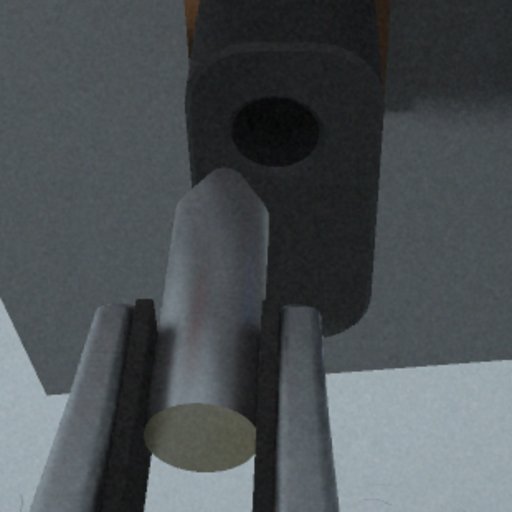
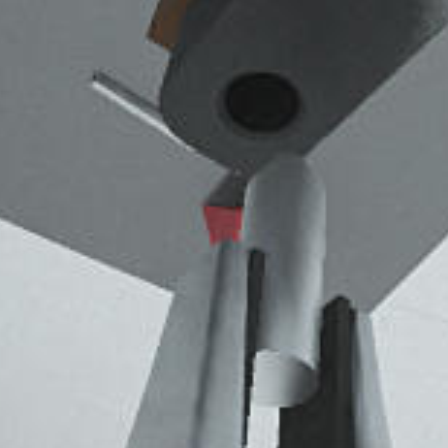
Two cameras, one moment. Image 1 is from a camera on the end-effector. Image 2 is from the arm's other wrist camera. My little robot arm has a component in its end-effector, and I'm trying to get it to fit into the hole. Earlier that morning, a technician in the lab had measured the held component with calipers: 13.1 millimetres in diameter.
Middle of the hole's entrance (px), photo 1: (275, 137)
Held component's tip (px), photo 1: (225, 182)
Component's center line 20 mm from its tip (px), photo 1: (216, 281)
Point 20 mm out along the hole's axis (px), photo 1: (271, 227)
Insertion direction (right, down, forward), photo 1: [0.03, -0.66, 0.75]
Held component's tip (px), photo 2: (288, 164)
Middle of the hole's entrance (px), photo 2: (261, 107)
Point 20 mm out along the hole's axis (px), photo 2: (250, 182)
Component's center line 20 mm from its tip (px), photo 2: (281, 249)
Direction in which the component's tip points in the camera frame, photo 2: [0.03, -0.66, 0.75]
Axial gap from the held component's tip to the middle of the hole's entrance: 10.3 mm
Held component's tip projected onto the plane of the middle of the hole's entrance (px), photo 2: (292, 127)
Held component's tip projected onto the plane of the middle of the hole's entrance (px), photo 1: (229, 137)
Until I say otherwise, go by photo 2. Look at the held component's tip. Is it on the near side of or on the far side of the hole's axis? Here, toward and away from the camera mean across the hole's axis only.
Far side
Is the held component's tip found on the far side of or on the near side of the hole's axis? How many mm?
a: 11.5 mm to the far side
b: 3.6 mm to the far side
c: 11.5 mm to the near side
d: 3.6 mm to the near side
b
